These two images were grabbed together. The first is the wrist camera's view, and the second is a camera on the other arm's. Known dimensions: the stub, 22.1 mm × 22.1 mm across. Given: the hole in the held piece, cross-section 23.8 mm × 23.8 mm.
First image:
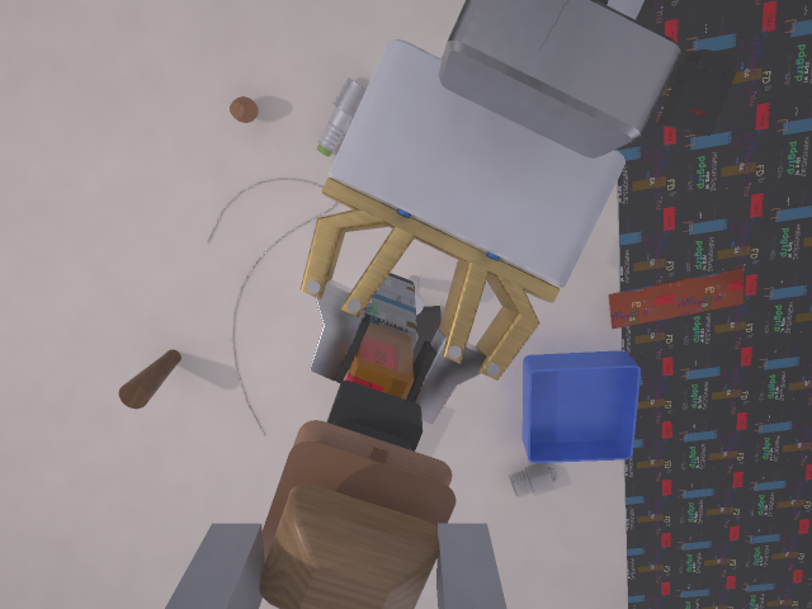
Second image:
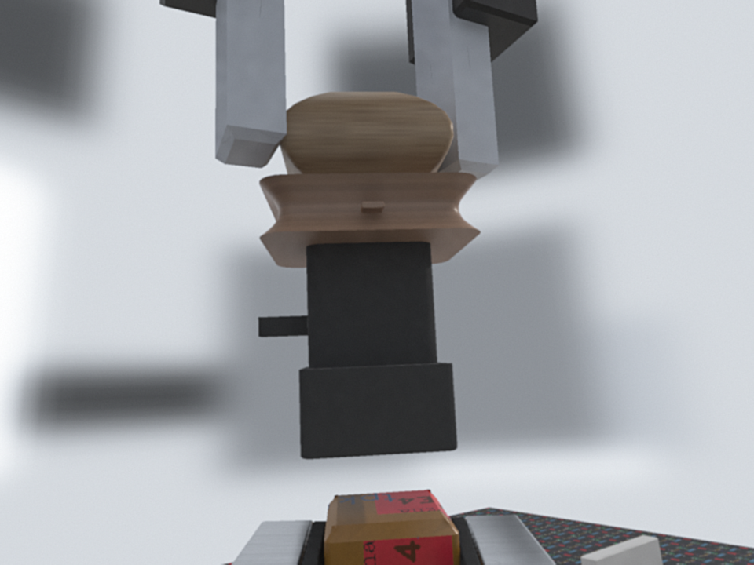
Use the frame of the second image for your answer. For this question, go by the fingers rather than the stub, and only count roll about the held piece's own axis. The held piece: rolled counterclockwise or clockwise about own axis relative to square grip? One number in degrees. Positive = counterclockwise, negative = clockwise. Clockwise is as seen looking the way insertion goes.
-20.1
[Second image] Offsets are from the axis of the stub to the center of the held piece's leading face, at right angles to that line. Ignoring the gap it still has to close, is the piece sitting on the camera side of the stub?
No
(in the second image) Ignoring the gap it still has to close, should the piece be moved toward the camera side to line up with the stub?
Yes
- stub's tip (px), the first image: (373, 397)
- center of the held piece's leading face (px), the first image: (369, 428)
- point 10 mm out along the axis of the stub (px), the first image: (372, 410)
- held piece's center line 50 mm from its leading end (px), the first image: (354, 529)
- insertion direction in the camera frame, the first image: [0.00, -0.24, 0.97]
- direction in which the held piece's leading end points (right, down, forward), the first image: [0.00, -0.24, 0.97]
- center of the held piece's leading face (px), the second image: (375, 441)
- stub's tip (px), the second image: (386, 505)
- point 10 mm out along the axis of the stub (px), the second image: (384, 449)
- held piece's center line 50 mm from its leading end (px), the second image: (365, 199)
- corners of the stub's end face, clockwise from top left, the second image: (334, 494), (430, 488), (449, 519), (331, 527)
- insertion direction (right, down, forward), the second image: [0.04, 0.99, -0.14]
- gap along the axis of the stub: 10 mm
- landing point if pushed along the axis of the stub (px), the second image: (377, 496)
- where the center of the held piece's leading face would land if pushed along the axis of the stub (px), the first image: (371, 414)
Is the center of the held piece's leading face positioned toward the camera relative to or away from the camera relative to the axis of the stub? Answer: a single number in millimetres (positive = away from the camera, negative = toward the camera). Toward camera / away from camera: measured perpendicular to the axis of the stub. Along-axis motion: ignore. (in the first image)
7
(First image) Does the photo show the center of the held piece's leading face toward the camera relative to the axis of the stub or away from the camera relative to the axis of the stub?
away
